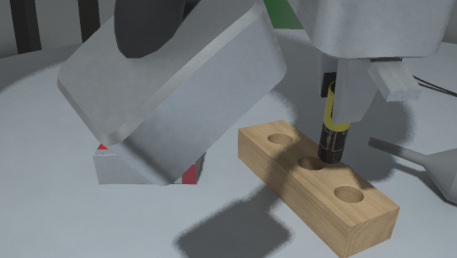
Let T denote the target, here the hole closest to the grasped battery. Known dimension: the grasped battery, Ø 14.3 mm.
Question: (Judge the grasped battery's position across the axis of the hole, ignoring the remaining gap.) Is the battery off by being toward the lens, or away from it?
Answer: Away from the lens, 4.5 mm.

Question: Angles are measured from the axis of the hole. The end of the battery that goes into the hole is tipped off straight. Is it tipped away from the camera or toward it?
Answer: away

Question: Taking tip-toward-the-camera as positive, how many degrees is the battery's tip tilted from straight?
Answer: -19 degrees

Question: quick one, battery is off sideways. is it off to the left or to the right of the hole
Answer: to the right

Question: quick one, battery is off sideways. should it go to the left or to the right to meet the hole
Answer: to the left

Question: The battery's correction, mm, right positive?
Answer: -9.7 mm
